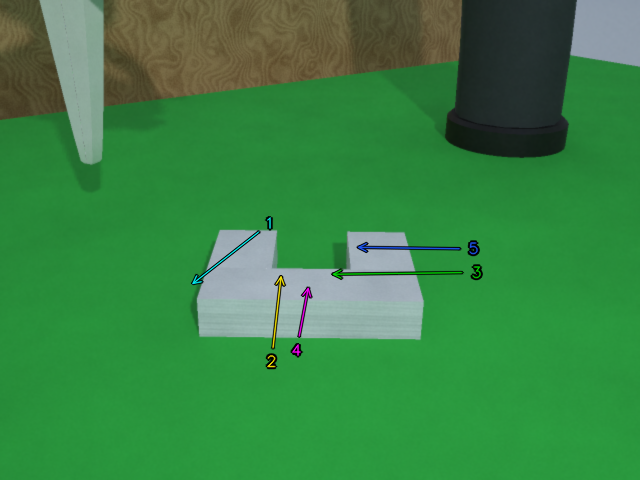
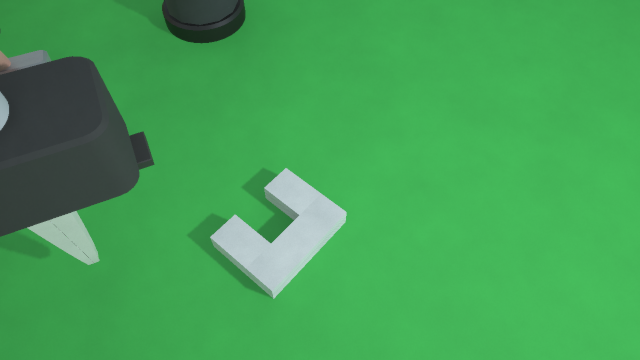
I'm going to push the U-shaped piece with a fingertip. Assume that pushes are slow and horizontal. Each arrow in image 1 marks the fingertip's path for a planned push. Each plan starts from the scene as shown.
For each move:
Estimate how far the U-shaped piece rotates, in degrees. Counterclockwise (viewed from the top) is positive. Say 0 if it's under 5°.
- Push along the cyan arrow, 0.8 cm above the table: 34
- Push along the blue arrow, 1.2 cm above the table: 16
